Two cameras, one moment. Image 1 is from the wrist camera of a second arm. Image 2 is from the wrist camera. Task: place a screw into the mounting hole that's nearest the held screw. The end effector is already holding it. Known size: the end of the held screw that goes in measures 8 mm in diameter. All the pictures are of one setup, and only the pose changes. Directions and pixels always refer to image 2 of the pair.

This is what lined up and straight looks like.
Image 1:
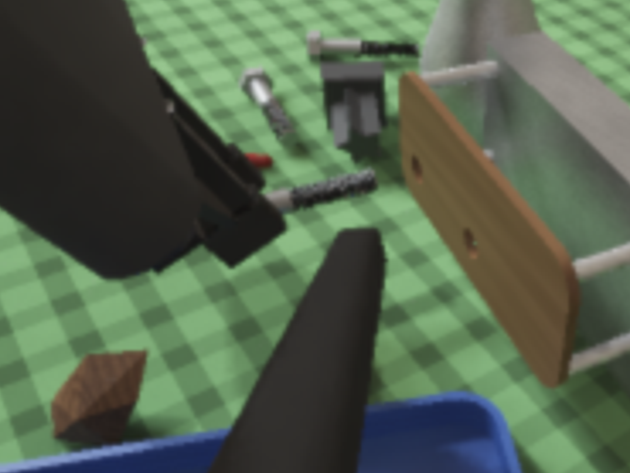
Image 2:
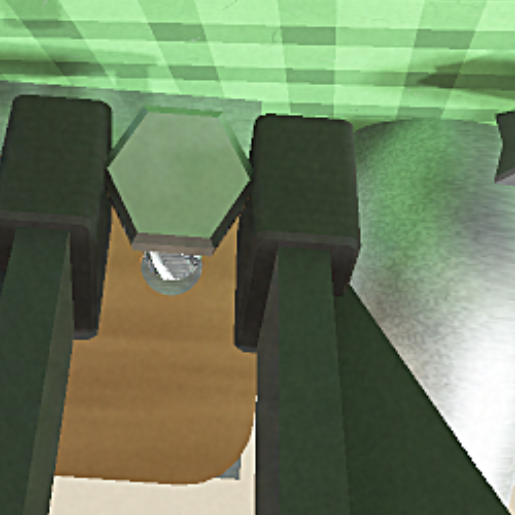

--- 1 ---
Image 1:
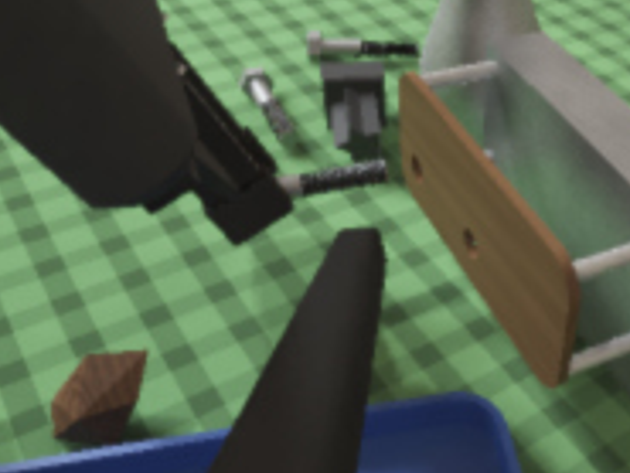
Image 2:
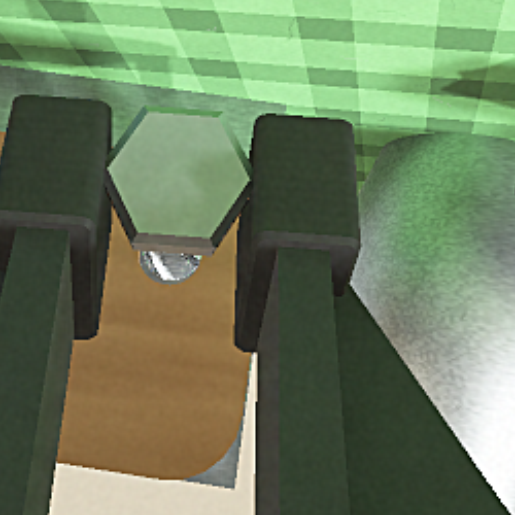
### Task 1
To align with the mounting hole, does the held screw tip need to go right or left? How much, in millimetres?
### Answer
0.9 mm left
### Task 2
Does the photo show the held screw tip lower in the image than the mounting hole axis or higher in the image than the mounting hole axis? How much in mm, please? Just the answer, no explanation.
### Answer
1.6 mm lower
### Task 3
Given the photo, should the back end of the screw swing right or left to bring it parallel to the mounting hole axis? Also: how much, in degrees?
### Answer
3° left
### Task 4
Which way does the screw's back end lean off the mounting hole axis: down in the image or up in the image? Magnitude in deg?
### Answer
2° down
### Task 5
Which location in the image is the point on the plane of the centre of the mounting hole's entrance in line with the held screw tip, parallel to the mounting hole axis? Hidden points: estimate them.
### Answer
(176, 264)

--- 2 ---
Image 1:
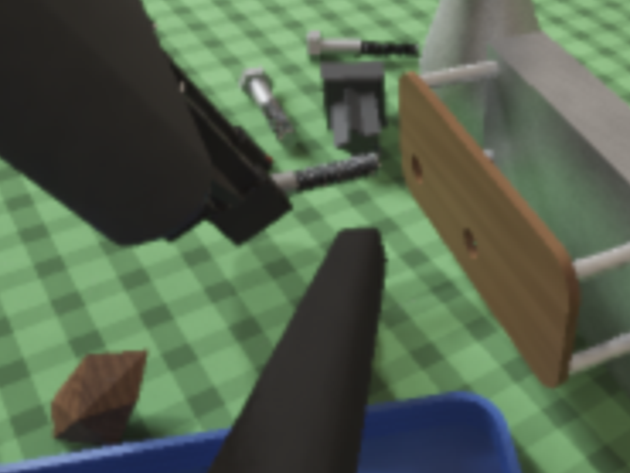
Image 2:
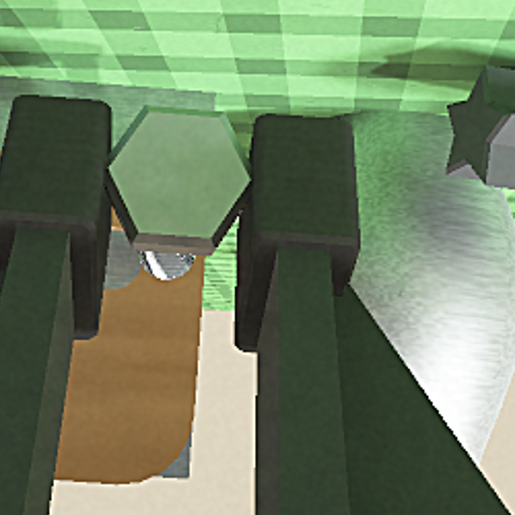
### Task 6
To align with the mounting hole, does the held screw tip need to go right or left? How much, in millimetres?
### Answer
7.9 mm left
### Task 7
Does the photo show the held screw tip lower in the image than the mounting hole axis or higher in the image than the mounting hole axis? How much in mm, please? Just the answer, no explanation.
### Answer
0.3 mm lower
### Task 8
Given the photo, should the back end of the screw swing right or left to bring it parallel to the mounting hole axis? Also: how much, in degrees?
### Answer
1° left
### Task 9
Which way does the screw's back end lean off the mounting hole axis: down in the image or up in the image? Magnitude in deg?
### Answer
0°
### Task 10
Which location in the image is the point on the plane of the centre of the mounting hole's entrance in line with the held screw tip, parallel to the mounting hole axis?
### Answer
(166, 260)

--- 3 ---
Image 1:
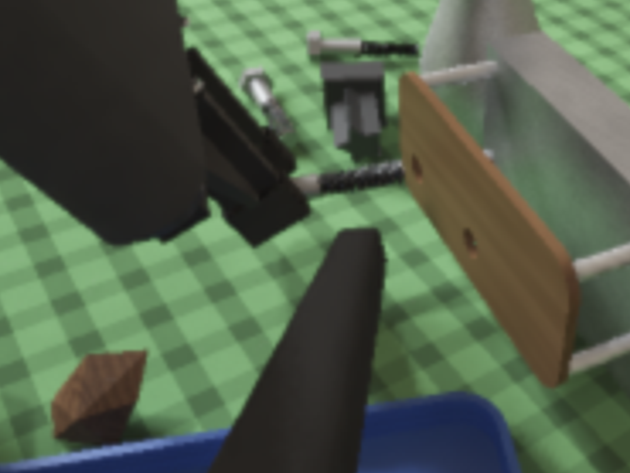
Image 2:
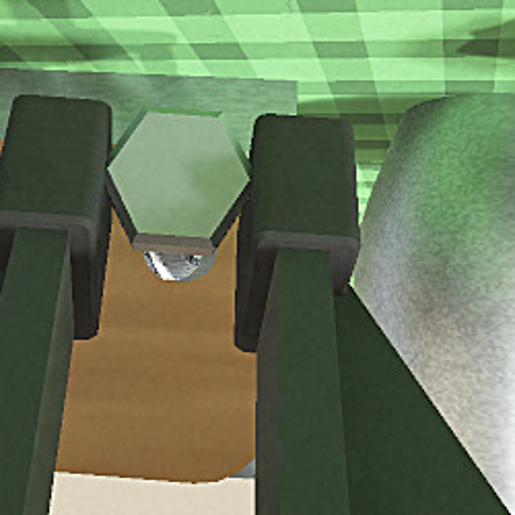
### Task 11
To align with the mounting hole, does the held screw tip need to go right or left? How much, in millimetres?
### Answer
1.1 mm right
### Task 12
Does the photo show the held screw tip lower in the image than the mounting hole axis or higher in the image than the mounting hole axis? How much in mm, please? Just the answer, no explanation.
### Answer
1.0 mm lower
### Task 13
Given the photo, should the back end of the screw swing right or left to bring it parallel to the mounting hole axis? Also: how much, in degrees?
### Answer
7° left
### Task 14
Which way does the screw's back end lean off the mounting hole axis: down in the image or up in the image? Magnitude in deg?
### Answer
1° down
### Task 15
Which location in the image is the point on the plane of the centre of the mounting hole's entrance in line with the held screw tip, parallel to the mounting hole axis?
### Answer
(176, 256)
